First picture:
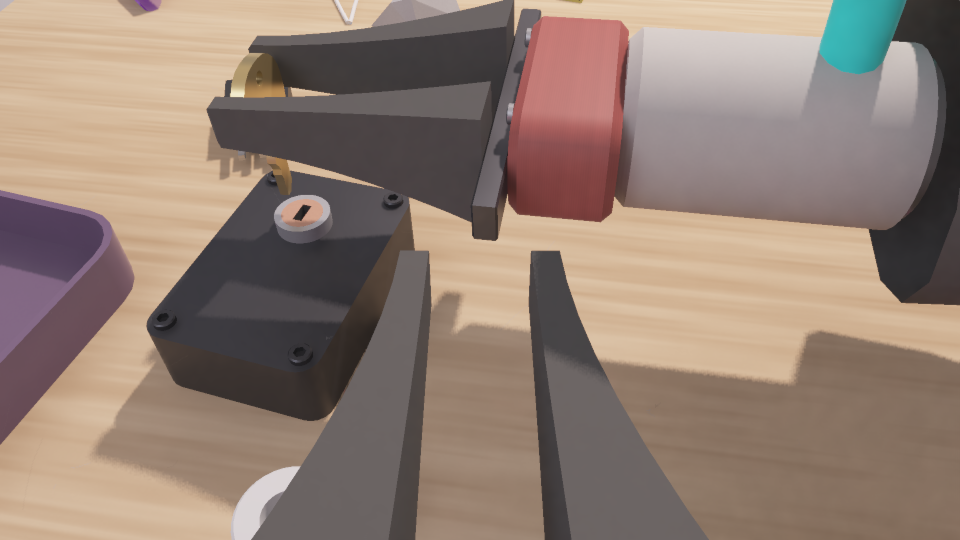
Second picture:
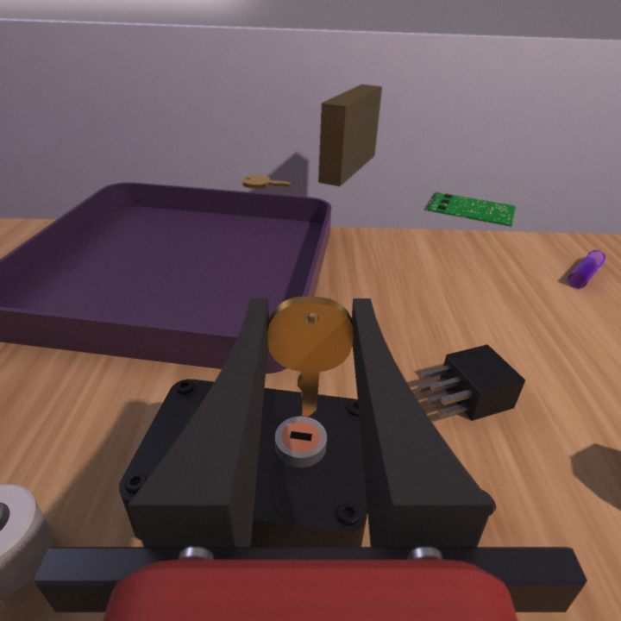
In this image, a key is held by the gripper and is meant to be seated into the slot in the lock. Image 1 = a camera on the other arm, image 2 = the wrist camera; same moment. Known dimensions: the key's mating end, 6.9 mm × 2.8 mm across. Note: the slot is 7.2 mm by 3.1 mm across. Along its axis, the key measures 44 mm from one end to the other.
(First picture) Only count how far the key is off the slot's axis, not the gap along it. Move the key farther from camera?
No
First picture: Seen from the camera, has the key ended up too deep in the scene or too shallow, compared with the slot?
Too deep
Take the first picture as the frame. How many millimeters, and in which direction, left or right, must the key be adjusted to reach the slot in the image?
3.2 mm, right
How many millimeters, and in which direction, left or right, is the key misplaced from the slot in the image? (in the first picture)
3.2 mm, left
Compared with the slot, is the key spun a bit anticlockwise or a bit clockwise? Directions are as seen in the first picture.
anticlockwise
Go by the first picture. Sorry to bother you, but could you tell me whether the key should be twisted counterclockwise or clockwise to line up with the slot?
Clockwise
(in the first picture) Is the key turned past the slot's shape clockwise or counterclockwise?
counterclockwise
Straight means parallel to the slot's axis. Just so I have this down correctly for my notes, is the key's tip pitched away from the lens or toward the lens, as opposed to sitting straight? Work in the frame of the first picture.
Toward
